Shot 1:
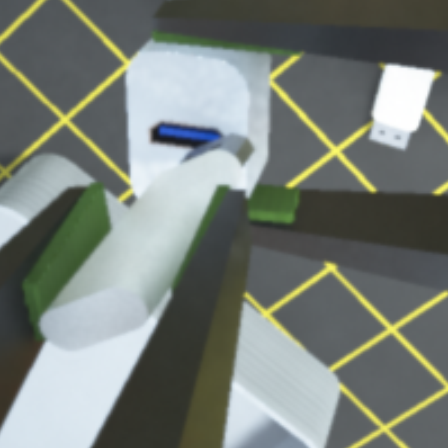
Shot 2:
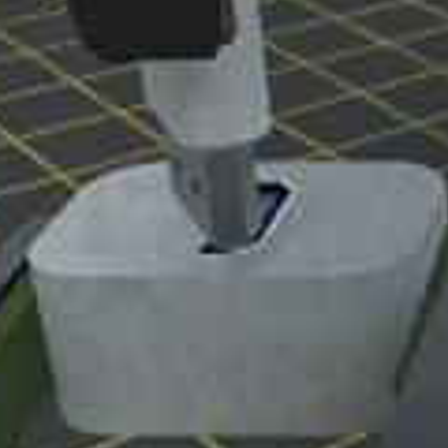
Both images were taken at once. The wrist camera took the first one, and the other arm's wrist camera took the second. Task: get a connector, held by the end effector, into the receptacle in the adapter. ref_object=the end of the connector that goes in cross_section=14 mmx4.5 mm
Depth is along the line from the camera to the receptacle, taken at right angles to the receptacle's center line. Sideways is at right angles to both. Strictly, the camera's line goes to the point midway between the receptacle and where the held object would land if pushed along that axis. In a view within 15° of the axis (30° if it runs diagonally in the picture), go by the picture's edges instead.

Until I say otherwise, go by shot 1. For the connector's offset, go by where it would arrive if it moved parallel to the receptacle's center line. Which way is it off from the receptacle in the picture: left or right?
Right
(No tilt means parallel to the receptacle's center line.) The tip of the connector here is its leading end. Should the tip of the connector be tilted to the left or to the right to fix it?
The tip should be tilted to the left.
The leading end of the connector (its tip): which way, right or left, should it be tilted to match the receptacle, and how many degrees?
Left, 3°
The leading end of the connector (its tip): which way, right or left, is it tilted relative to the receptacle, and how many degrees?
Right, 3°
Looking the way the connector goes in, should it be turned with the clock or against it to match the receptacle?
With it
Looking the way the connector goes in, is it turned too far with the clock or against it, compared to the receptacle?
Against it
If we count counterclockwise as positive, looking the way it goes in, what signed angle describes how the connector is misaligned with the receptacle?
34°
